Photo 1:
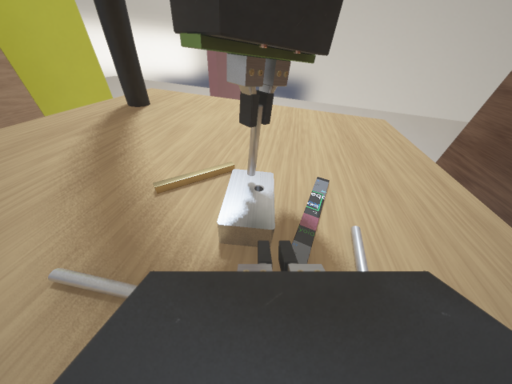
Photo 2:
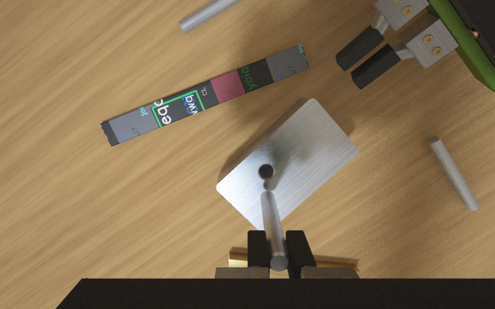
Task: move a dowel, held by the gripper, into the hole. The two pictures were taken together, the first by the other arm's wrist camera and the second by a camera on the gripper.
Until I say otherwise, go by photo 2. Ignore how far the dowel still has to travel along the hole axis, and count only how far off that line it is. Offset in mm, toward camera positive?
-12.5 mm
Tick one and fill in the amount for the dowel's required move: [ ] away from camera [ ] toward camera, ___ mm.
Toward camera, 12.5 mm
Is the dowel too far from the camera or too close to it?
Too far from the camera, by 12.5 mm.
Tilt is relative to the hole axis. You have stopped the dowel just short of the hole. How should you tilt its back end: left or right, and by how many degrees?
Right, 2.8°
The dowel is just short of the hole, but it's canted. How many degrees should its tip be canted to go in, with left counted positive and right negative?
+2.8°
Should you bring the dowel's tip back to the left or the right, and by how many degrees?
The left, 2.8°
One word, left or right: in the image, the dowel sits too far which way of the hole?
left
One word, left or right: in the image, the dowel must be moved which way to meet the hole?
right
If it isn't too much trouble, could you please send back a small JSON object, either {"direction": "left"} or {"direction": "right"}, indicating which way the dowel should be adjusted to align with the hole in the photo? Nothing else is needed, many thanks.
{"direction": "right"}
